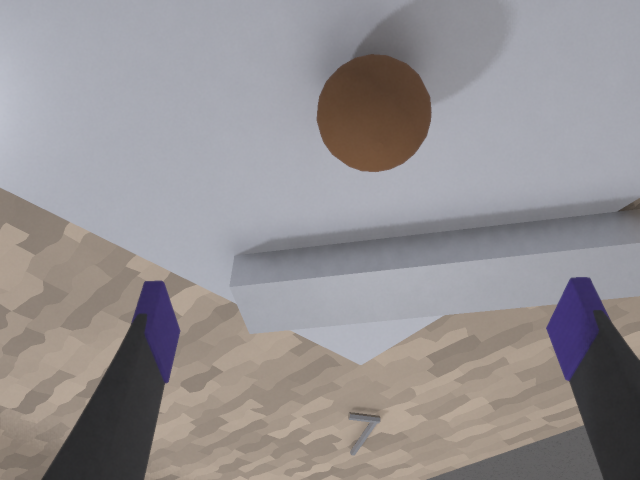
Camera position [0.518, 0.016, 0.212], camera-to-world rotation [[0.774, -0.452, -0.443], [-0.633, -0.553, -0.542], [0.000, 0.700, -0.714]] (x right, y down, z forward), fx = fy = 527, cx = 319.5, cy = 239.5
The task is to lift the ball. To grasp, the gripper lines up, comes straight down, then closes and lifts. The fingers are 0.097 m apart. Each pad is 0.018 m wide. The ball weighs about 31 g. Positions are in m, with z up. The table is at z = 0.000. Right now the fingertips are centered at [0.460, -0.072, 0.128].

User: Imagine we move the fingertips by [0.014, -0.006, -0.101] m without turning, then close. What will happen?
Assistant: It's held firmly, and lifts cleanly.

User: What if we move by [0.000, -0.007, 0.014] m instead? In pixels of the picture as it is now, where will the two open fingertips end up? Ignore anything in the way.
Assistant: [182, 366] and [586, 363]

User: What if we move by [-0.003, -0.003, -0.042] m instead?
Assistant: [199, 210] and [507, 207]

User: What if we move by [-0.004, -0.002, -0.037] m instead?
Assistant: [192, 219] and [507, 216]

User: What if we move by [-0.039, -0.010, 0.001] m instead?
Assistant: [112, 379] and [442, 377]

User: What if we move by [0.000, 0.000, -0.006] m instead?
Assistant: [177, 289] and [549, 286]

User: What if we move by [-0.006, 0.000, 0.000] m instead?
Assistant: [157, 316] and [532, 313]
